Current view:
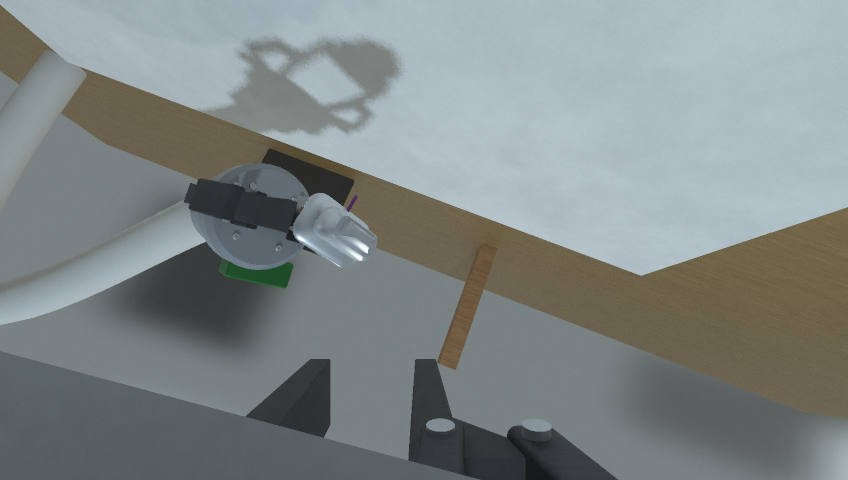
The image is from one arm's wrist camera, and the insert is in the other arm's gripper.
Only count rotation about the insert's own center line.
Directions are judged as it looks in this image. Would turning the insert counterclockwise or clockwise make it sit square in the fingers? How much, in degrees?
counterclockwise, 15 degrees
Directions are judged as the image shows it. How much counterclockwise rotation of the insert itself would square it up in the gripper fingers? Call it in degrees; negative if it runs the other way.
+15
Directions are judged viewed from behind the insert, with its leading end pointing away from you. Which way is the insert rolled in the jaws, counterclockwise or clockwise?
counterclockwise
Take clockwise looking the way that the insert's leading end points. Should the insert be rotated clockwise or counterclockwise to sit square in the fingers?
clockwise
